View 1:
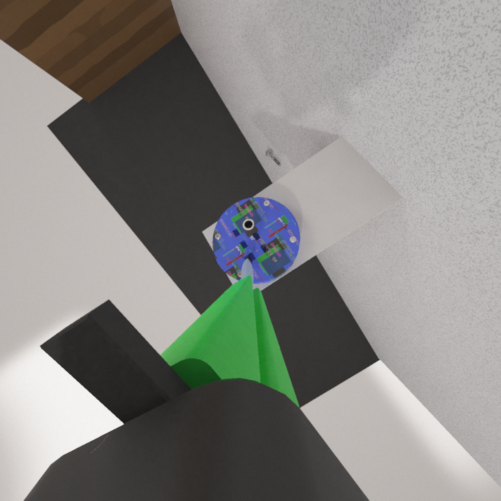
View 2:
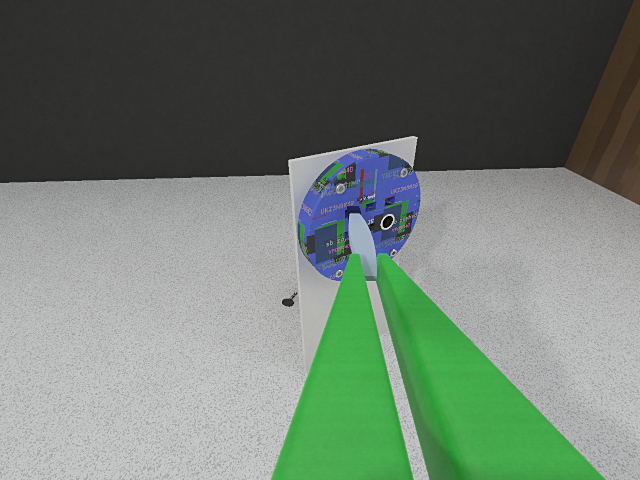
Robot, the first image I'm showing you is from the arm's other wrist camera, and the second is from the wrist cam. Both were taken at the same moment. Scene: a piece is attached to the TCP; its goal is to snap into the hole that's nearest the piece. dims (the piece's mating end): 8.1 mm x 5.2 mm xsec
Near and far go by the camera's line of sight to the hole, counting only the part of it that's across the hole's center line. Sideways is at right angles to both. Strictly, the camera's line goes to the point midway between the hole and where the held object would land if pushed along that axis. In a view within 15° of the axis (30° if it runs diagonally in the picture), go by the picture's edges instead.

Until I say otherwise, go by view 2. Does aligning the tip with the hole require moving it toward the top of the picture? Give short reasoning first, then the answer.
Tip at (352, 209), hole at (350, 212)
Gap along the axis ≈ 2.4 mm
Pushed straight in, it lands at (350, 208)
Its miss has a component of 4.0 px toward the top of the picture
Scale that way ≈ 1.48 px/mm
Offset = 4.0 / 1.48 = 2.7 mm
So: No
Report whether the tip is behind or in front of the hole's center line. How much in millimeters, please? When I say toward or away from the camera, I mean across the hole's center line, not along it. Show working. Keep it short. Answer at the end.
View 2: tip at (352, 209), hole at (350, 212)
View 1: tip at (248, 258), hole at (251, 256)
Let g be the gap along the axis, d the offset away from view 2's camera, and s the offset downward in view 2
s ≈ -2.7 mm
In view 2 it looks -0.1 mm out along the axis: 0.69 g + 0.73 d + 0.01 s = -0.1
In view 1 it looks 3.5 mm across the axis (down is positive): -0.85 d - 0.52 s = 3.5
Solving: g = 2.5 mm, d = -2.5 mm
So: 2.5 mm in front
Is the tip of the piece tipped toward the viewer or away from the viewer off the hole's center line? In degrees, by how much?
26° away
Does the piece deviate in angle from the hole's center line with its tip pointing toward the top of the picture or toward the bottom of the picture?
Up
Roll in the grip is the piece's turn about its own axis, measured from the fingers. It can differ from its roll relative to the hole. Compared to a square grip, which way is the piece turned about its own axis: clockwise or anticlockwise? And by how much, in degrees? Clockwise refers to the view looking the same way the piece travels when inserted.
Can't tell exactly from this view: somewhere between 16° clockwise and 12° anticlockwise. I'd look again from closer, or from another side.
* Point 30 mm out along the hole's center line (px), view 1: (245, 251)
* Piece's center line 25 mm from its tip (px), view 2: (356, 224)
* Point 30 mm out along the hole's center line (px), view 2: (378, 232)
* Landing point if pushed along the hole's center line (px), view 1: (248, 258)
